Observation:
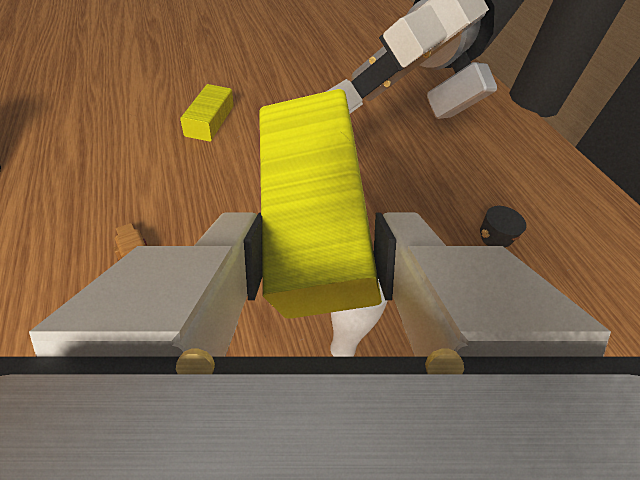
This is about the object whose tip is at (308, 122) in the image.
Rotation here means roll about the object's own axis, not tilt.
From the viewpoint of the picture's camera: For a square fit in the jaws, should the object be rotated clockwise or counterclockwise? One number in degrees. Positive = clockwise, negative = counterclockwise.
+12
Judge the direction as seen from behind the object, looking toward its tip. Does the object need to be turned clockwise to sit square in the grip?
yes
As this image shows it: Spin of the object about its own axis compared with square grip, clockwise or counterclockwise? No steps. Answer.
counterclockwise
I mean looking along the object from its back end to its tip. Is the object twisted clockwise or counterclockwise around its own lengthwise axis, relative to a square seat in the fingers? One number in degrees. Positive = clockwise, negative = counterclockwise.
-12
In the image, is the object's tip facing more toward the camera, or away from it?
away
